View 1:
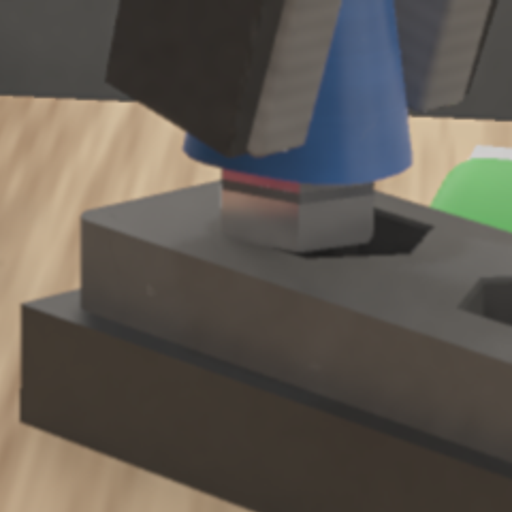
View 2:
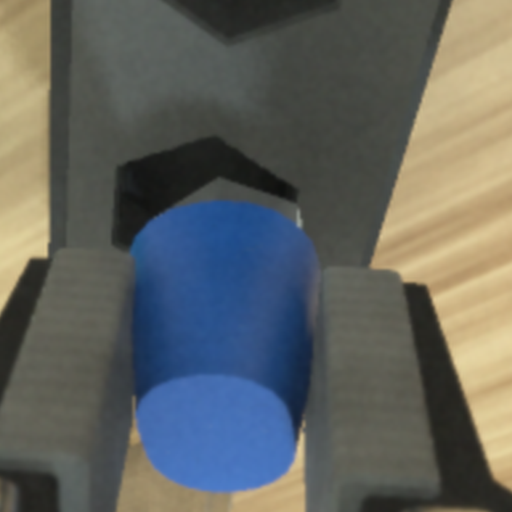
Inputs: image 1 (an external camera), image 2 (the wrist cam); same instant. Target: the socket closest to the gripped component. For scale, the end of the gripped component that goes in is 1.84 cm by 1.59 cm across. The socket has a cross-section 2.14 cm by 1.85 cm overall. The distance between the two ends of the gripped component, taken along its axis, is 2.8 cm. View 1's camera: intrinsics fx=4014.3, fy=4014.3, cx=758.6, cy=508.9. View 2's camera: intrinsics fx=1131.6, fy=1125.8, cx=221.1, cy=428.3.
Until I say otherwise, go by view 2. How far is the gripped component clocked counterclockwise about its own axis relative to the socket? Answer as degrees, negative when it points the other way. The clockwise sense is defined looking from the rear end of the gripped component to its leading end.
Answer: 16
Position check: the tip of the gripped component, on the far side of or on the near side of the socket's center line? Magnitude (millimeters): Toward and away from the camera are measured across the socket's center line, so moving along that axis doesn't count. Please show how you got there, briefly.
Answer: View 2: leading end at (231, 239), socket at (202, 218)
View 1: leading end at (295, 228), socket at (334, 230)
Let g be the gap along the axis, d the offset away from view 2's camera, and s the offset to the right in view 2
s ≈ 3.4 mm
In view 2 it looks 2.0 mm out along the axis: 0.65 g + 0.76 d - 0.02 s = 2.0
In view 1 it looks 0.0 mm out along the axis: 0.96 g + 0.19 d - 0.22 s = 0.0
Solving: g = 0.3 mm, d = 2.5 mm
Answer: 2.5 mm to the far side
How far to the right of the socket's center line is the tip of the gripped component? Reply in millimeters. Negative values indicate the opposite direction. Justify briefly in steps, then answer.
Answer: Leading end at (231, 239), socket at (202, 218)
Gap along the axis ≈ 0.3 mm
Pushed straight in, it lands at (231, 237)
Its miss has a component of 31.2 px right
Scale that way ≈ 9.07 px/mm
Offset = 31.2 / 9.07 = 3.4 mm
Answer: 3.4
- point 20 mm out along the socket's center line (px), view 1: (340, 47)
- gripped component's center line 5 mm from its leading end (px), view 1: (297, 183)
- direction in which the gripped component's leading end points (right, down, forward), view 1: [-0.07, 0.94, 0.35]
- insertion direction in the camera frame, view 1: [-0.07, 0.94, 0.35]
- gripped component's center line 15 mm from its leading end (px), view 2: (224, 337)
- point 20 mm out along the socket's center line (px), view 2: (188, 351)
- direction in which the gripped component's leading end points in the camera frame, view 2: [0.06, -0.77, 0.63]
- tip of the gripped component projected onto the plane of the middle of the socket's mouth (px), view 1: (295, 231)
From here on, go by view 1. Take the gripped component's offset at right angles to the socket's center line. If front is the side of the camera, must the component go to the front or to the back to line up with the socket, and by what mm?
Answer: To the back, 1.0 mm.
